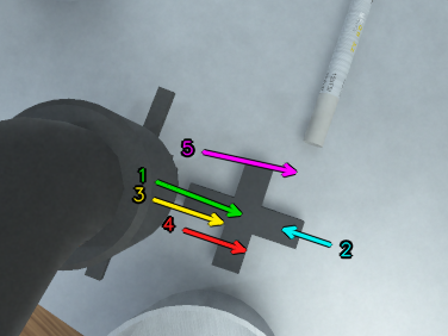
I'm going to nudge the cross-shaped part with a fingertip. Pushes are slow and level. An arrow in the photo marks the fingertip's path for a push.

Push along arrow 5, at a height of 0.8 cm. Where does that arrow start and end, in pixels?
From [204, 152] to [294, 172]

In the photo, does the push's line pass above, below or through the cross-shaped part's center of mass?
Above it

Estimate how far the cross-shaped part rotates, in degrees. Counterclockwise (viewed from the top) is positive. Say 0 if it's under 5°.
-45
